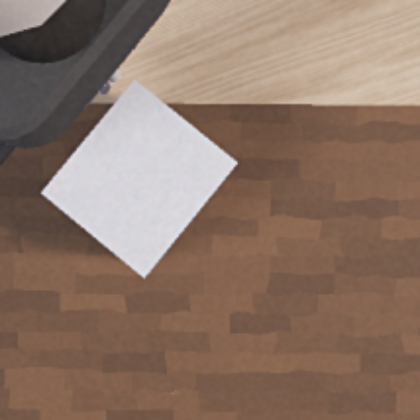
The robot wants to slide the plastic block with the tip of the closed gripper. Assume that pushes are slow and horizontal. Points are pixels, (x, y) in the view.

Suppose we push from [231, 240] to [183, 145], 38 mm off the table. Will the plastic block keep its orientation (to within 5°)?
No.
